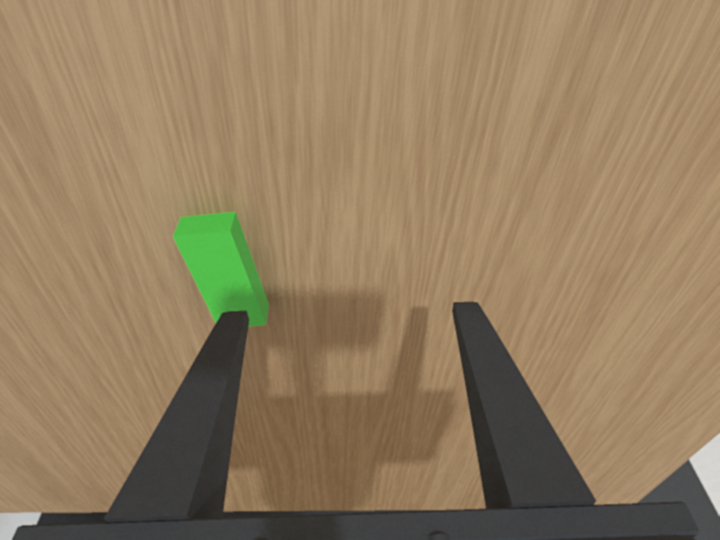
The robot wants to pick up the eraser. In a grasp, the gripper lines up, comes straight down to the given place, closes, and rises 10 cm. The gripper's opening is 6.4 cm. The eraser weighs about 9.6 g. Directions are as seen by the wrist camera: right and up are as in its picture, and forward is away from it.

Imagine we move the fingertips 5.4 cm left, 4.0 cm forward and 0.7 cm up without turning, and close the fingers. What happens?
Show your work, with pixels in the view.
Open fingertips: [136, 287] and [296, 281]
Their height above the table: 0.8 cm
Way in: clear.
The fingers overlap it by 0.3 cm from their tips.
Width at the pads: 2.0 cm
Once gripped, the pads press on it head-on.
Weight: about 9.6 g
Center of mass: [226, 274], 0.3 cm horizontally from the middle of where it's gripped
The pads can hold that.
Answer: It's held firmly, and lifts cleanly.

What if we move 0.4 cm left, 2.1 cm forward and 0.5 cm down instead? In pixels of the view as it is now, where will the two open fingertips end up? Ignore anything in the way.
[251, 322] and [430, 315]

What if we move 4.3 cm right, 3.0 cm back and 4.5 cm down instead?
[390, 505] and [648, 495]
